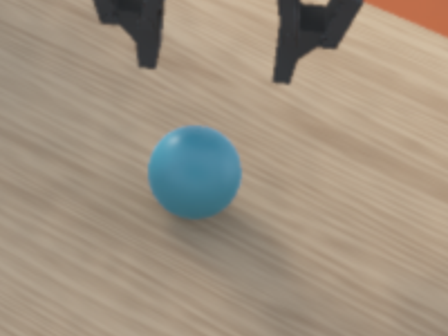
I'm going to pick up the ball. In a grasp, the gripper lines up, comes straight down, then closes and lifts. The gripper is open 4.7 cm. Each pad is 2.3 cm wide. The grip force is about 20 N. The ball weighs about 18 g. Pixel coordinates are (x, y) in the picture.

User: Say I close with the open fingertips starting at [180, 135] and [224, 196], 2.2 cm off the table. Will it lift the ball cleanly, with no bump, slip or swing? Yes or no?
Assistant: Yes
